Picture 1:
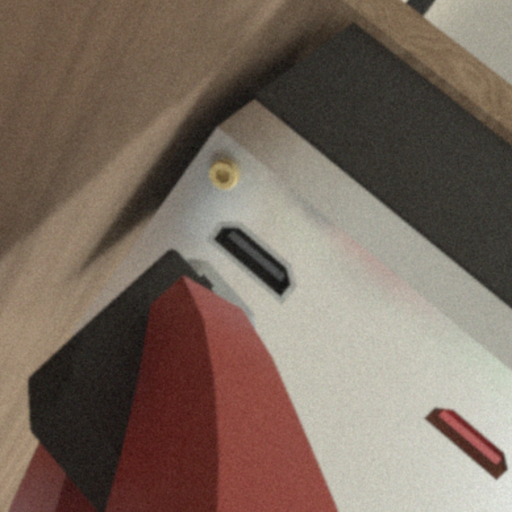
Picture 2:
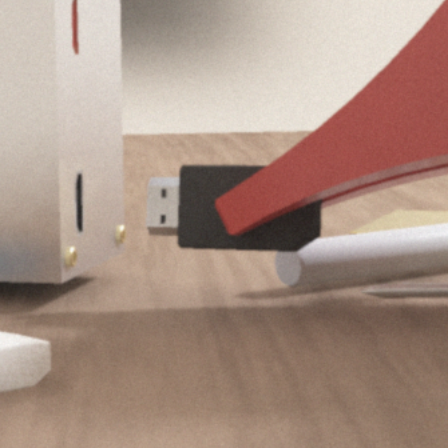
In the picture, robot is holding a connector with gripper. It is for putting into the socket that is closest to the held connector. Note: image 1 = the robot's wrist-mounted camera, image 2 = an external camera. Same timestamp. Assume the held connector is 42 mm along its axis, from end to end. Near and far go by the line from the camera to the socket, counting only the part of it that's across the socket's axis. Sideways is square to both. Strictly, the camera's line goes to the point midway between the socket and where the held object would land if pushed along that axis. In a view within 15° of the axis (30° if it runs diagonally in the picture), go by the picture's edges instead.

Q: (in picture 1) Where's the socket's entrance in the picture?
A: (254, 257)

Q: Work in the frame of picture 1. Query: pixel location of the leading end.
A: (221, 295)

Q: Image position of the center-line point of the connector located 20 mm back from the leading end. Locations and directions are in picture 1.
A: (168, 359)

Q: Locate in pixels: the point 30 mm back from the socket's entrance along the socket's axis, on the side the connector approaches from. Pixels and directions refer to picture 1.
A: (174, 352)

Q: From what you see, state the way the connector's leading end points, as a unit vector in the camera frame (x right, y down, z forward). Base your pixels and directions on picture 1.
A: [0.28, -0.13, 0.95]

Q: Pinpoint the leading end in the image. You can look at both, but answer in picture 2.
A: (150, 206)

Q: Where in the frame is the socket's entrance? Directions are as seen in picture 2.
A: (79, 203)

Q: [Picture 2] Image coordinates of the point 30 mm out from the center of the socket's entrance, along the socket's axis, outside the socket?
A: (197, 204)

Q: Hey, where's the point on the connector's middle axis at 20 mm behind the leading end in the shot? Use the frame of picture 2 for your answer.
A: (228, 207)

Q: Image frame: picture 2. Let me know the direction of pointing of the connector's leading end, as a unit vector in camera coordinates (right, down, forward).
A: [-0.92, -0.01, 0.38]

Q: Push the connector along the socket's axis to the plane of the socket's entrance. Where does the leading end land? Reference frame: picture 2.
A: (73, 205)

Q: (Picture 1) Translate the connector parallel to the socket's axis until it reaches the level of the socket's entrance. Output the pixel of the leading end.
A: (268, 240)

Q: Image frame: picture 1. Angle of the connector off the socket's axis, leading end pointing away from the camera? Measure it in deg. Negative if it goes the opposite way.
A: +6

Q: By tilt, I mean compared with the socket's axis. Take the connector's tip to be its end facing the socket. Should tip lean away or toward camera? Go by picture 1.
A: toward

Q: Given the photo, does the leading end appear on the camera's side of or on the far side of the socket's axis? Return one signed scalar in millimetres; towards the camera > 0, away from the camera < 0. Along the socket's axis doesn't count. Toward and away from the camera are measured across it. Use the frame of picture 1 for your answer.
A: +4.1

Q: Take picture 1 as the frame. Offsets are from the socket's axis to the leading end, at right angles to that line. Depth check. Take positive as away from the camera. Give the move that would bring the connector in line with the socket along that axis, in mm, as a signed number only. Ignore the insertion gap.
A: +4.1

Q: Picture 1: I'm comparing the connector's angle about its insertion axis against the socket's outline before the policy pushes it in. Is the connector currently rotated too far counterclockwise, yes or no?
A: No.

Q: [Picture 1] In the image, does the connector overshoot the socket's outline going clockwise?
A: Yes.
